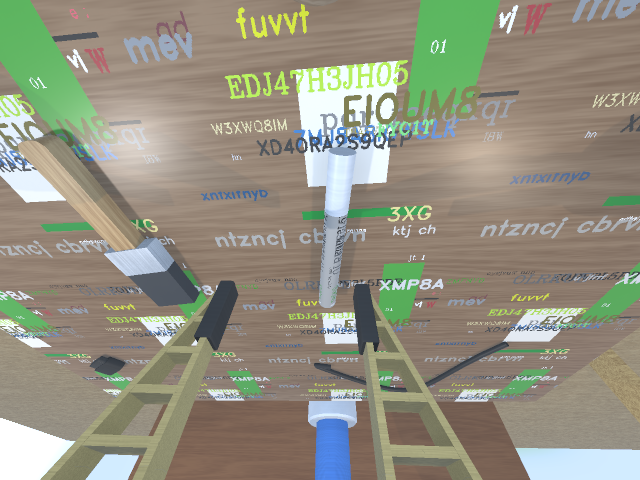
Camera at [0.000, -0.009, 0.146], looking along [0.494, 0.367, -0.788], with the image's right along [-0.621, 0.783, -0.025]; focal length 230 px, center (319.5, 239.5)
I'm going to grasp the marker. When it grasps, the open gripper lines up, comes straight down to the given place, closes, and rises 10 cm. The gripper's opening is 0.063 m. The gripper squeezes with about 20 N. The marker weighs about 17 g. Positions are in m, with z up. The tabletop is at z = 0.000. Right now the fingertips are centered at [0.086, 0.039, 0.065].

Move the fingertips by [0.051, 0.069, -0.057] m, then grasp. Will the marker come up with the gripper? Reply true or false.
true

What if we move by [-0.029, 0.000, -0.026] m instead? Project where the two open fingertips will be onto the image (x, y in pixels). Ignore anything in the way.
[273, 226] and [384, 229]

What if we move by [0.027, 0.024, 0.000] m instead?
[253, 325] and [352, 328]

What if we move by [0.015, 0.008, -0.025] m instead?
[249, 275] and [343, 277]

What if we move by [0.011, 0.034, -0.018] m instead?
[283, 296] and [376, 299]

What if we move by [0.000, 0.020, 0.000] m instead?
[269, 302] and [379, 305]

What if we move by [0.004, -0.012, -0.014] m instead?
[221, 263] and [330, 266]

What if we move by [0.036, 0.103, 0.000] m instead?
[337, 367] and [418, 369]
